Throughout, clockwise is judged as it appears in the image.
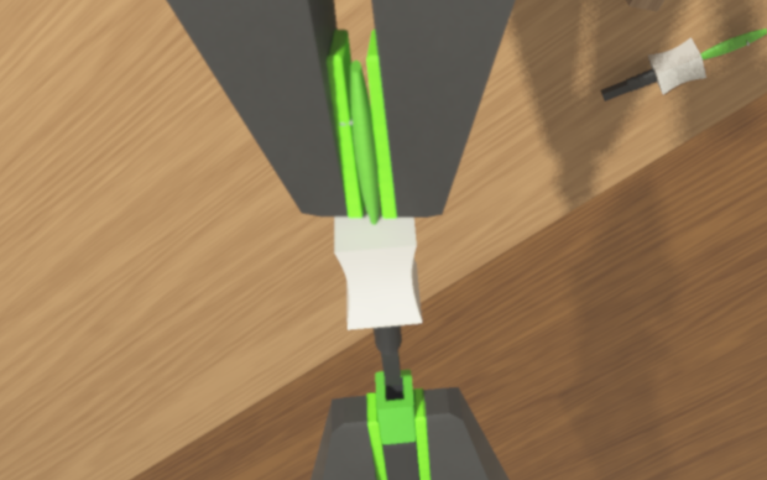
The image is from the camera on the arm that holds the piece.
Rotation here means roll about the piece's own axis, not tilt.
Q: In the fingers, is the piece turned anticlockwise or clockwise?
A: Anticlockwise
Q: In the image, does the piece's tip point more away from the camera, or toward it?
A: Away
